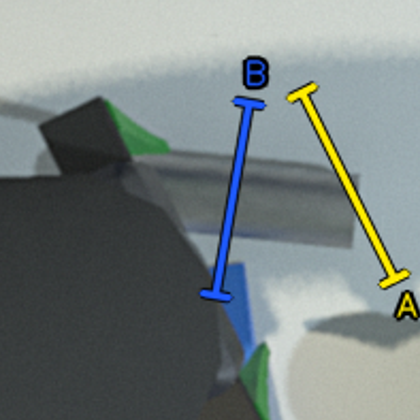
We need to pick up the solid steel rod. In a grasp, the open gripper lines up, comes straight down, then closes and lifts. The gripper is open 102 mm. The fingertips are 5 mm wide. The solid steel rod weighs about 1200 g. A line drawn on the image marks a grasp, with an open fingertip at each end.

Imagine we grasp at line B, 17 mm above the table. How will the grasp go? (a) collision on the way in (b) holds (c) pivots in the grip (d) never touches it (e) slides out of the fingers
b
